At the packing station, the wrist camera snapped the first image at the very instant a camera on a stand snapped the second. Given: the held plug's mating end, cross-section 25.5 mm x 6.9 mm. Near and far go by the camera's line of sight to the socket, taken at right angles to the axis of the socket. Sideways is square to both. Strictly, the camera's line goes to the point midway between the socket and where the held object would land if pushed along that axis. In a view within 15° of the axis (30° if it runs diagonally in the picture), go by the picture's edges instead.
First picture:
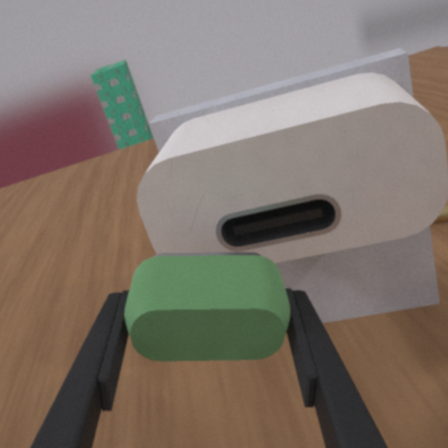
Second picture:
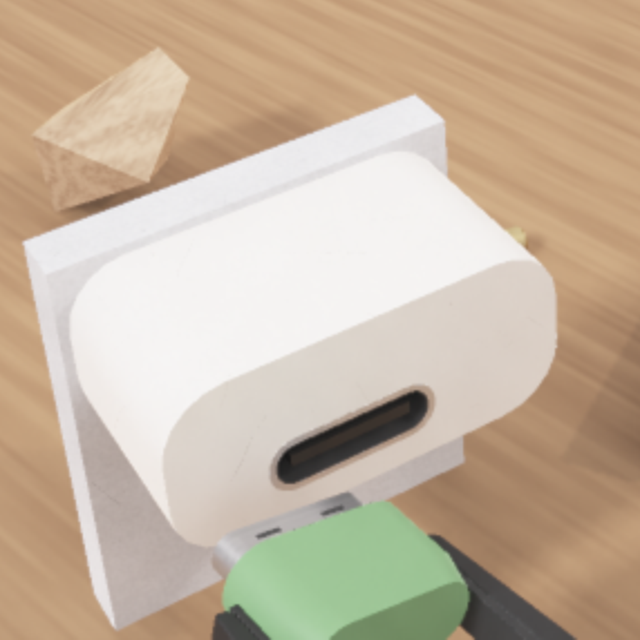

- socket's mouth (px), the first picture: x=277, y=223
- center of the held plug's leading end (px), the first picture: x=207, y=266
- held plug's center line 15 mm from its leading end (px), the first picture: x=207, y=303
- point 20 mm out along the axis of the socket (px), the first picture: x=276, y=269
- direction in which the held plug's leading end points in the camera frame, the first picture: [-0.03, -0.42, 0.91]
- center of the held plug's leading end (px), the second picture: x=285, y=530
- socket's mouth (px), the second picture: x=353, y=436
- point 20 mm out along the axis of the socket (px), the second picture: x=422, y=519
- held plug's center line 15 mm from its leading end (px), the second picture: x=348, y=591
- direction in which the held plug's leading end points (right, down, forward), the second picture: [-0.64, -0.36, 0.68]
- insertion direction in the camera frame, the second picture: [-0.52, -0.40, 0.75]
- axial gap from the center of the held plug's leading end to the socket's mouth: 8.4 mm
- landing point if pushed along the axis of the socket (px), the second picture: x=259, y=494
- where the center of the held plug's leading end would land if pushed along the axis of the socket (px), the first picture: x=212, y=247
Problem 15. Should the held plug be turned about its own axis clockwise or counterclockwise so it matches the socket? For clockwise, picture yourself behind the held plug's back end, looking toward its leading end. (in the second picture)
counterclockwise
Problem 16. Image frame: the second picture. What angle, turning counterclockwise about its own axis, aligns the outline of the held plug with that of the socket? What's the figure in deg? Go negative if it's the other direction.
16.6
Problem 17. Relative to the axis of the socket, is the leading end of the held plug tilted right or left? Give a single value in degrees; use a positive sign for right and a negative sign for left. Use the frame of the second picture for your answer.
-7.1
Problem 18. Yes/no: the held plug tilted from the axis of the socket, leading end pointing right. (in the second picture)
no
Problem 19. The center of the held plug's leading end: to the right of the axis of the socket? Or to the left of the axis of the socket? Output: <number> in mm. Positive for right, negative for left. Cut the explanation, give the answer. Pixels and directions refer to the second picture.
-16.0
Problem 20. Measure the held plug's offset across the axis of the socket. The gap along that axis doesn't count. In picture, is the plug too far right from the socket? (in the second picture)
No
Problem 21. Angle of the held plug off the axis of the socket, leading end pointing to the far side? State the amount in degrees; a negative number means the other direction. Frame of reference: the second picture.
-3.5
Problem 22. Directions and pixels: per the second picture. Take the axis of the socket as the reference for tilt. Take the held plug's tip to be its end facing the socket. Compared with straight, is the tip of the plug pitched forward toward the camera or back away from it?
The tip is pitched forward toward the camera.
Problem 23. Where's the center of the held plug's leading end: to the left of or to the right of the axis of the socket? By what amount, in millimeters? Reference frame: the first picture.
14.0 mm left
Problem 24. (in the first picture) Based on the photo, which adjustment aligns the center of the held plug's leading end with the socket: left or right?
right
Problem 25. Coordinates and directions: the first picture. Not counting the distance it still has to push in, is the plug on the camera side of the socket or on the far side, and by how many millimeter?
On the far side, 8.6 mm.
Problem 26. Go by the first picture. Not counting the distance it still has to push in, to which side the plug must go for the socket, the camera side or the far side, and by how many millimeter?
To the camera side, 8.6 mm.
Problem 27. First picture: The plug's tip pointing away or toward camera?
away
